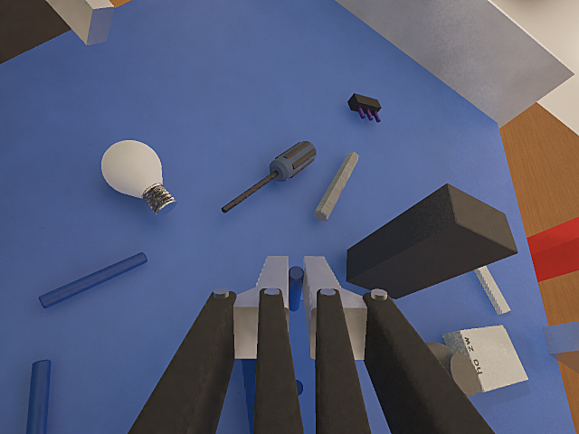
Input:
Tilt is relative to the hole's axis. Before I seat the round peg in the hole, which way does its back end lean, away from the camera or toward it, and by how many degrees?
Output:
Toward the camera, by 24.9 degrees.

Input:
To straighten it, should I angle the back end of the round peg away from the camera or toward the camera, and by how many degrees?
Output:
Away from the camera, 24.9 degrees

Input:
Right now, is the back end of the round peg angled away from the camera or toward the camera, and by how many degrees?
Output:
Toward the camera, 24.9 degrees

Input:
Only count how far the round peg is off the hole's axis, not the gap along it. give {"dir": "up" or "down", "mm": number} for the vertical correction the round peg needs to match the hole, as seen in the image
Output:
{"dir": "down", "mm": 37.9}

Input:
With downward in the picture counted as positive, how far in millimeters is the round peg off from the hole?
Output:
-37.9 mm

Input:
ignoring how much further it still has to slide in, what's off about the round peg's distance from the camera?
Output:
it's too far

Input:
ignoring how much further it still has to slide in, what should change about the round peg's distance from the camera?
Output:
make it closer

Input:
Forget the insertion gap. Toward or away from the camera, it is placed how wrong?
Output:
Too far away from the camera
